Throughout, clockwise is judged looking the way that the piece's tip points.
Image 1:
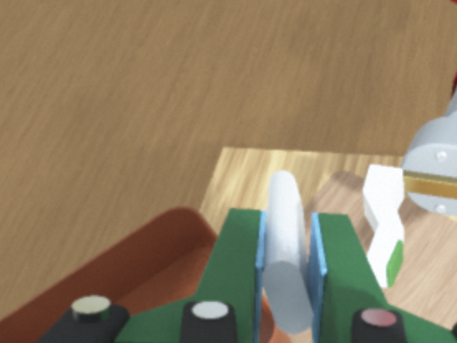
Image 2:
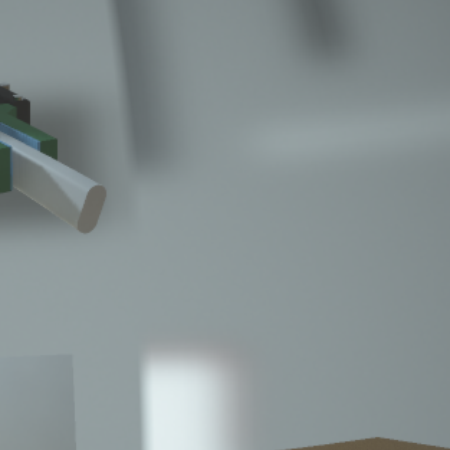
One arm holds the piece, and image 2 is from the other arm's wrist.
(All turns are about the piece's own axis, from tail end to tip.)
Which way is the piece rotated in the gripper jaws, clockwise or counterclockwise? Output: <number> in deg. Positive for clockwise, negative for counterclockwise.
-19
